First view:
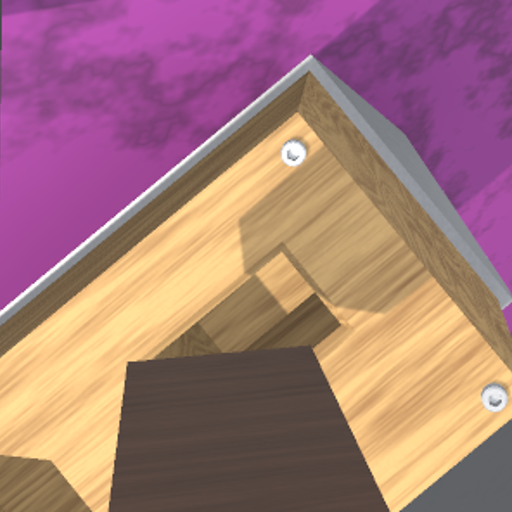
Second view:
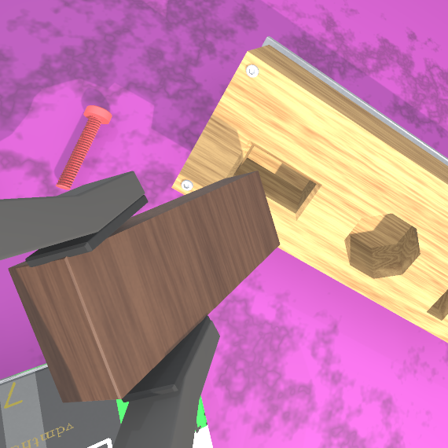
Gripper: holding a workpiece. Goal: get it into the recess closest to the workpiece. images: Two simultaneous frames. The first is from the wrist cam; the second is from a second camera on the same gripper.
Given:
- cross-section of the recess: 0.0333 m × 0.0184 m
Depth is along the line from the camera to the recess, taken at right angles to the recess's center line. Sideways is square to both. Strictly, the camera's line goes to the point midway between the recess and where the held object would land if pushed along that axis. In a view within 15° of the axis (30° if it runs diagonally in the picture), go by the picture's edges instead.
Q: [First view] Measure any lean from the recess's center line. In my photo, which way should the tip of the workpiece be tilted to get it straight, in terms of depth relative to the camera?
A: Toward the camera
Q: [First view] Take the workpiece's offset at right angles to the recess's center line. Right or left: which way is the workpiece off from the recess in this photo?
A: It's off to the left.
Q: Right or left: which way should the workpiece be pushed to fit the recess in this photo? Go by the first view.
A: It should be pushed to the right.
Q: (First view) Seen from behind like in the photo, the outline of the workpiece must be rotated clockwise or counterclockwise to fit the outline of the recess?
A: counterclockwise
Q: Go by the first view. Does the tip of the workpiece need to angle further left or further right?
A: Further right
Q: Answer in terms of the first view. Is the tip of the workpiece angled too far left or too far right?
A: Too far left
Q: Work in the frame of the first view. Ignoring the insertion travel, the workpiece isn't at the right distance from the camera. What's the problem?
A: It's too close to the camera.
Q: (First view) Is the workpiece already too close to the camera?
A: Yes
